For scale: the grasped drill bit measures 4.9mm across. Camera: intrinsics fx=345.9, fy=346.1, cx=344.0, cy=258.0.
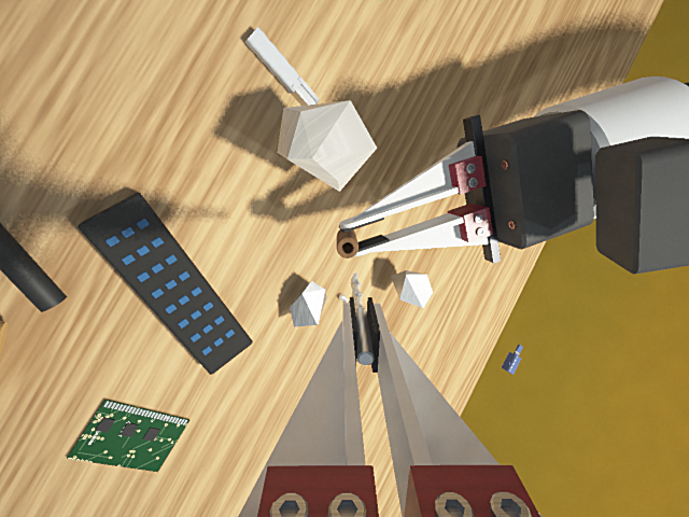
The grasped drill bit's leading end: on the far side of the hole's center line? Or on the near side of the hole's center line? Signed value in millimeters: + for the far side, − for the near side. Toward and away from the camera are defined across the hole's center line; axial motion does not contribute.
6.1
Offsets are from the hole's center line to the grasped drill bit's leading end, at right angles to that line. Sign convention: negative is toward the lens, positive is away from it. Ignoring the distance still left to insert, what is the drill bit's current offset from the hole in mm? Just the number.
6.1
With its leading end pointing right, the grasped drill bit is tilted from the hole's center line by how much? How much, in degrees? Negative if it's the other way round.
0
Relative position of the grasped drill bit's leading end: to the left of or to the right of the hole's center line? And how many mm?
2.0 mm right
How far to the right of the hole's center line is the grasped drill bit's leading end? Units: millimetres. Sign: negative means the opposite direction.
2.0
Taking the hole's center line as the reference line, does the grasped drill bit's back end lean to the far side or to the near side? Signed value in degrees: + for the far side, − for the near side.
0
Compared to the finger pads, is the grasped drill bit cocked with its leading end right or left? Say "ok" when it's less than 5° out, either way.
ok
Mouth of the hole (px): (347, 248)
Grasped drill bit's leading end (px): (355, 277)
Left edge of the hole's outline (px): (341, 248)
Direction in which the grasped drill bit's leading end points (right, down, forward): [-0.02, -0.32, 0.95]
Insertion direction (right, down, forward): [-0.02, -0.33, 0.94]
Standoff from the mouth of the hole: 25.9 mm
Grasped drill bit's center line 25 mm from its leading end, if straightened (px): (358, 301)
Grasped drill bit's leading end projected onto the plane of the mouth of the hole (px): (352, 258)
